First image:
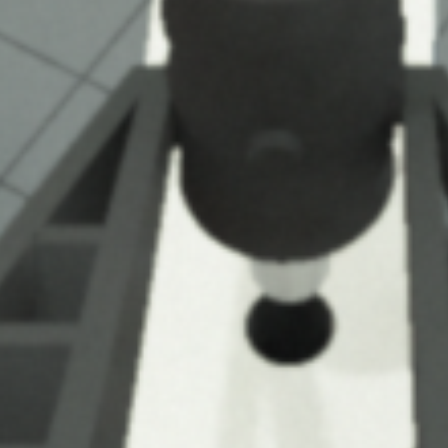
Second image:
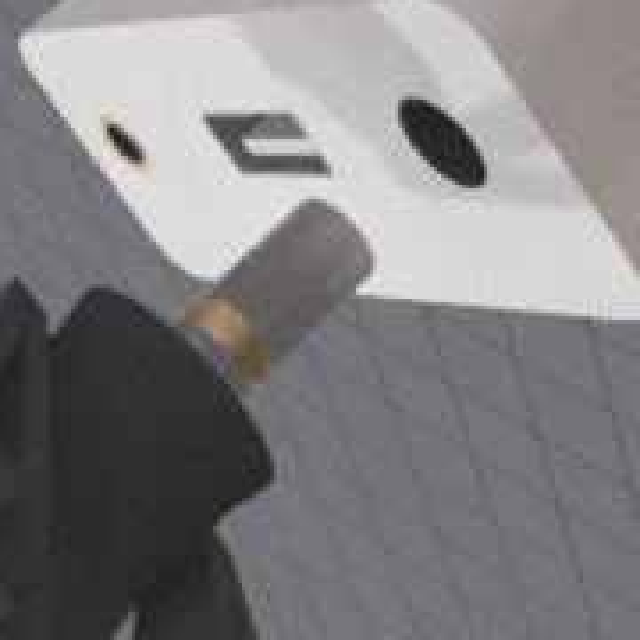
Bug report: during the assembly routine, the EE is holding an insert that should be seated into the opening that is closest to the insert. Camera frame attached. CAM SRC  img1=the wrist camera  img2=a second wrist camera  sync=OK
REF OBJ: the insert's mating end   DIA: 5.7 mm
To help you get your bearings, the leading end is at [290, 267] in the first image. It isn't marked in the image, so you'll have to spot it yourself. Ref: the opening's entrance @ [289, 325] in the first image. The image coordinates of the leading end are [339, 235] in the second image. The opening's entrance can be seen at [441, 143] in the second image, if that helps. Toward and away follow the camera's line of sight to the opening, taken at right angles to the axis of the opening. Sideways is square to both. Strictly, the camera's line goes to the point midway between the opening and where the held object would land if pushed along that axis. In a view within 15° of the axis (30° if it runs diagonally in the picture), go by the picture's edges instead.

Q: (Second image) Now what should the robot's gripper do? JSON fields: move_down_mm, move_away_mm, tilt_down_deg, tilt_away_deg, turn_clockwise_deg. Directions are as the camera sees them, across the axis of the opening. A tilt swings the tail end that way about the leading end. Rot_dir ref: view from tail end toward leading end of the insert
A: {"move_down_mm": 0.2, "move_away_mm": 0.1, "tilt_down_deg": 0, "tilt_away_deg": 0, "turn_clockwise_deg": 0}
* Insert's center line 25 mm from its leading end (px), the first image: [283, 64]
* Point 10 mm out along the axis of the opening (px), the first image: [286, 257]
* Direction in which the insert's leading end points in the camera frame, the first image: [-0.01, 0.64, 0.77]
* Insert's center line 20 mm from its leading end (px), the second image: [88, 471]
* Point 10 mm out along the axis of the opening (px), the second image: [325, 254]
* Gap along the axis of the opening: 0.0086 m
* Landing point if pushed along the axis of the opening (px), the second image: [439, 140]
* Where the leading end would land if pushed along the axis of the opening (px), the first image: [292, 325]
